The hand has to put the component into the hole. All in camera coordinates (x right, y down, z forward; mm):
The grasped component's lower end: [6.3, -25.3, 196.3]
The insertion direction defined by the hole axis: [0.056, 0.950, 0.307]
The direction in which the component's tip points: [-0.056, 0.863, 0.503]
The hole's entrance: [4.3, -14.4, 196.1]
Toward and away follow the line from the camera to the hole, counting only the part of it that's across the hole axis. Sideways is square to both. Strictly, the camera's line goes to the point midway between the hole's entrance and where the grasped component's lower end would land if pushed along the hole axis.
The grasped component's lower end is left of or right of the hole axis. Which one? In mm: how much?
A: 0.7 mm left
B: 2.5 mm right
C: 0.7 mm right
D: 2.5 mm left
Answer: B
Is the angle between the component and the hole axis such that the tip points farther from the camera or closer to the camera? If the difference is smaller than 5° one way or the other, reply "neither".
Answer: farther
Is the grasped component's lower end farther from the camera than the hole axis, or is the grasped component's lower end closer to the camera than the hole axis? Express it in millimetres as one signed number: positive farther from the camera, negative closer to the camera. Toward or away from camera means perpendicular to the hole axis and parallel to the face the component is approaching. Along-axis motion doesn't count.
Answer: 3.7
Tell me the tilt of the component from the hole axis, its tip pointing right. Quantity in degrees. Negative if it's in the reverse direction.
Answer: -7
